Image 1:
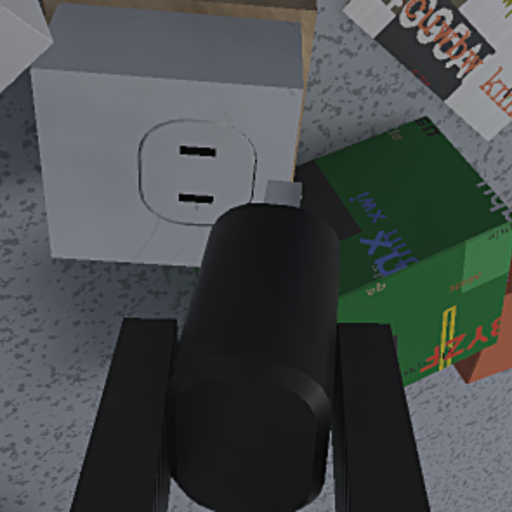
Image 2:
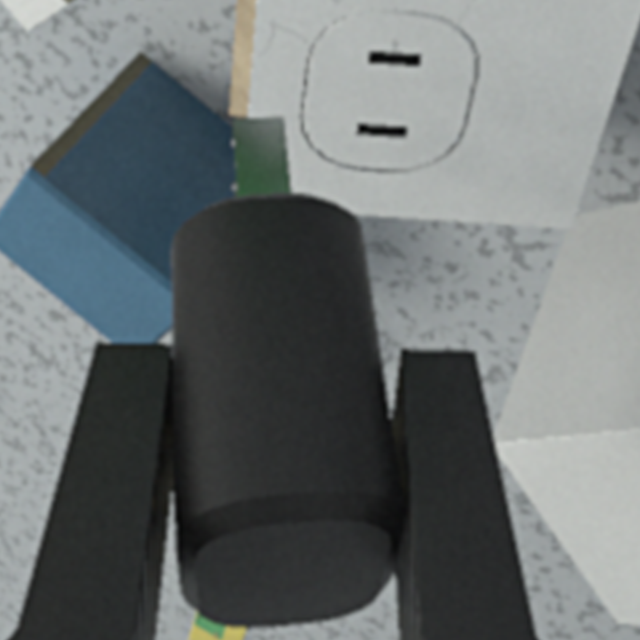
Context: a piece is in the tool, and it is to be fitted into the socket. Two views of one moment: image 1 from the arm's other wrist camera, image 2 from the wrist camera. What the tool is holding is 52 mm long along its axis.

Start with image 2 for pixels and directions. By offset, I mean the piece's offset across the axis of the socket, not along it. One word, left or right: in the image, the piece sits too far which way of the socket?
left

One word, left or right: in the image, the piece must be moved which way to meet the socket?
right

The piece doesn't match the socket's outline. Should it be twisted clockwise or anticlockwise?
clockwise

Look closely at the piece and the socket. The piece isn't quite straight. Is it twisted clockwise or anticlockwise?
anticlockwise

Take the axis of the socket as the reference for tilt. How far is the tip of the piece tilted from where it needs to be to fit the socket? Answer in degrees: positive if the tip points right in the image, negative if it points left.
-6°

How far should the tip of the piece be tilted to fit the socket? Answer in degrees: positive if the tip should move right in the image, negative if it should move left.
+6°

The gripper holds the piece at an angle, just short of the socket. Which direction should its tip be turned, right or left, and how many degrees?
Right, 6 degrees

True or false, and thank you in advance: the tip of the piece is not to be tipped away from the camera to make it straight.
False

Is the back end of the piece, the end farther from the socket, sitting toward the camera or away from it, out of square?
Away from it

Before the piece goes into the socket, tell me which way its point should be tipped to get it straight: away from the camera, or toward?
Away
